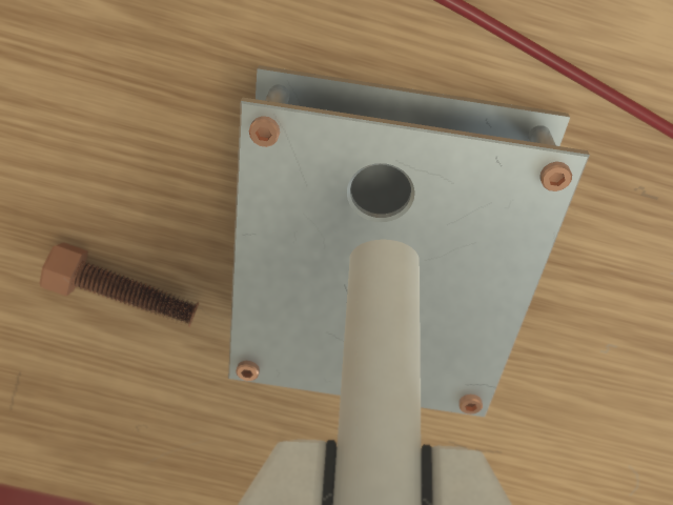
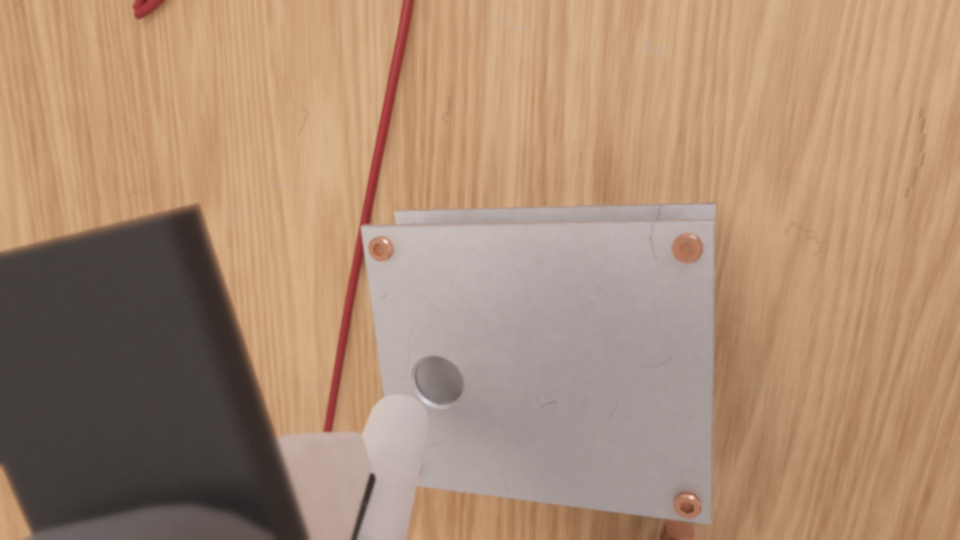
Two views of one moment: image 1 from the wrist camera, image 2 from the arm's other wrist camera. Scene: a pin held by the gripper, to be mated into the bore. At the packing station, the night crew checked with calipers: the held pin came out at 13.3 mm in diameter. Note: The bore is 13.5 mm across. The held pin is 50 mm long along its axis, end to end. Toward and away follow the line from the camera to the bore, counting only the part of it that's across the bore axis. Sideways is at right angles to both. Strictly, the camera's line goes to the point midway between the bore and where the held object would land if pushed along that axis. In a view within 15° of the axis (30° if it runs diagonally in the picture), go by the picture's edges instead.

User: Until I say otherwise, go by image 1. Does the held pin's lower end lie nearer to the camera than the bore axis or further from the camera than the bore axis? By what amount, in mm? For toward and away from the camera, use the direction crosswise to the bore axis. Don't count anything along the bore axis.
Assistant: Further, 0.9 mm
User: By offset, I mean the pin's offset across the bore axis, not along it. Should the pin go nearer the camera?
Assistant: Yes
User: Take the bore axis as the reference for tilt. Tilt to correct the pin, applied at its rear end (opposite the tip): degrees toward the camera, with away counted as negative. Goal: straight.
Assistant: 18.7°
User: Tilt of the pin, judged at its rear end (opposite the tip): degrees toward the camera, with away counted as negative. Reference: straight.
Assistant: -18.7°
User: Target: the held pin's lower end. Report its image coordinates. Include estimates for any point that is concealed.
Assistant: (384, 260)
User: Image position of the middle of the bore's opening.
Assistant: (380, 193)
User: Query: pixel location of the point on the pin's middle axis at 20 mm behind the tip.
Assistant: (381, 354)
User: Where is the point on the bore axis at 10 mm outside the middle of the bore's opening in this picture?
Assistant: (379, 218)
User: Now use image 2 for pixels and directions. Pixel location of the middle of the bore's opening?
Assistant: (437, 382)
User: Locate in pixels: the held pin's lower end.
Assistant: (399, 422)
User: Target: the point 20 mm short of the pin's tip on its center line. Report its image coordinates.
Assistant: (385, 468)
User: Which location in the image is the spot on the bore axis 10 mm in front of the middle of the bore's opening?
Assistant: (421, 400)
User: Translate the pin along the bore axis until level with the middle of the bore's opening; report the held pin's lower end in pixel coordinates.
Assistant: (439, 377)
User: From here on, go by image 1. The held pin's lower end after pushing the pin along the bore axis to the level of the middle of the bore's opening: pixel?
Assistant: (386, 197)
